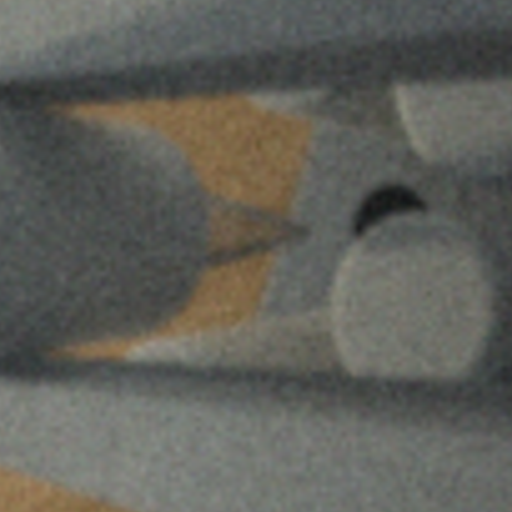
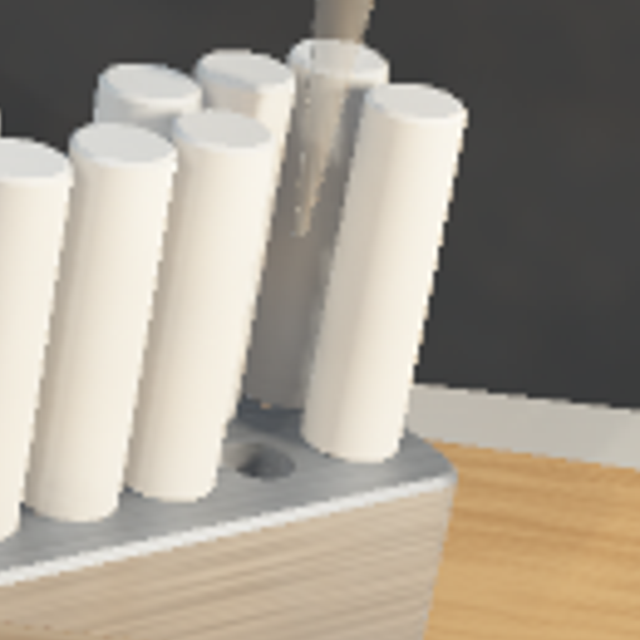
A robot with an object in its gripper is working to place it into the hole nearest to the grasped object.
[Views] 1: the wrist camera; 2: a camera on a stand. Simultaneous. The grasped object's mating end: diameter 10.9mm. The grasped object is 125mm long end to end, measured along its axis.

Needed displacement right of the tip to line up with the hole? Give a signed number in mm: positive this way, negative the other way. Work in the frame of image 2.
0.0

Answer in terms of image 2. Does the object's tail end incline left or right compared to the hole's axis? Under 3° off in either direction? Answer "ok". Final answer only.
ok

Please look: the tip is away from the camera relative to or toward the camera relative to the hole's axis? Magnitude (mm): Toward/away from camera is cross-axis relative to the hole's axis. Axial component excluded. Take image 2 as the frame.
Away, 0.1 mm

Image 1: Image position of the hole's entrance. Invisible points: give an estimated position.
[392, 231]

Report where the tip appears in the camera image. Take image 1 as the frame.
[302, 230]

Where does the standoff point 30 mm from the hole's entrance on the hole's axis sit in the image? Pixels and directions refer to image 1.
[342, 230]

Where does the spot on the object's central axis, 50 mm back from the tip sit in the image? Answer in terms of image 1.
[131, 230]

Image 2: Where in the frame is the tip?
[299, 233]

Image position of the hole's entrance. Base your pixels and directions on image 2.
[257, 460]

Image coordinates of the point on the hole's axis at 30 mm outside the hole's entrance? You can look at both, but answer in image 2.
[283, 321]

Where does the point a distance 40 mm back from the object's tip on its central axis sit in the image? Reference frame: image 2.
[337, 35]

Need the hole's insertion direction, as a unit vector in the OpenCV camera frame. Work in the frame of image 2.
[-0.09, 0.91, 0.40]

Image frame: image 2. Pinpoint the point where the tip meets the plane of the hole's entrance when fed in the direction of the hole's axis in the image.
[257, 460]

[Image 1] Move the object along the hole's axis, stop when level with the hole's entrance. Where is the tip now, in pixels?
[392, 231]
